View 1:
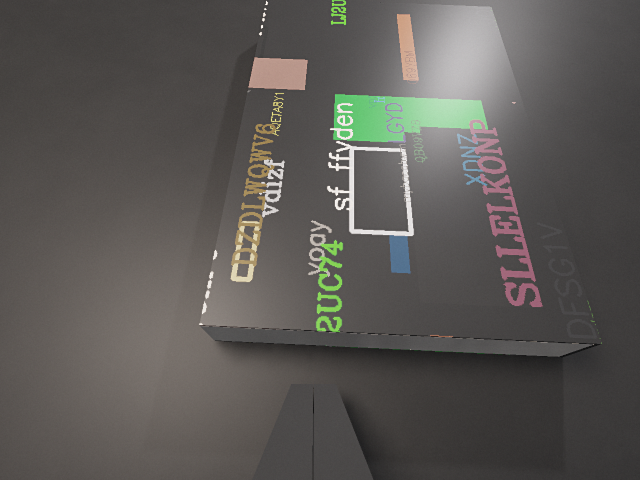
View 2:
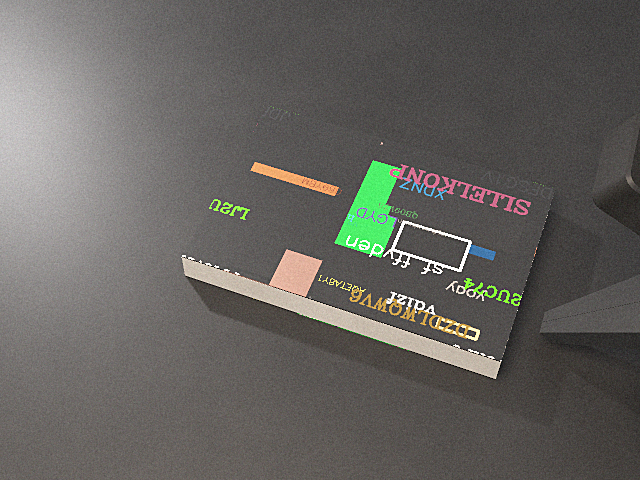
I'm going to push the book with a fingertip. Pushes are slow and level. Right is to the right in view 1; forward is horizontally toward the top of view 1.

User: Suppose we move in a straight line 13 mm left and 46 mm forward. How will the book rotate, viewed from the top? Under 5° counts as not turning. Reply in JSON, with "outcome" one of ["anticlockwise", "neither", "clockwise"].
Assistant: {"outcome": "clockwise"}

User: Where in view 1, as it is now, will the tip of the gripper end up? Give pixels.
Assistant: (279, 262)

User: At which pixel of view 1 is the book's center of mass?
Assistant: (382, 138)

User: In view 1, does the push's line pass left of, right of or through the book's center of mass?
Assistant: Left of it

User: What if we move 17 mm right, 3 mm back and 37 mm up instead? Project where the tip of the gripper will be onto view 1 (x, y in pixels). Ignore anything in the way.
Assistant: (389, 392)

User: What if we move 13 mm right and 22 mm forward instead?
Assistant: (351, 324)
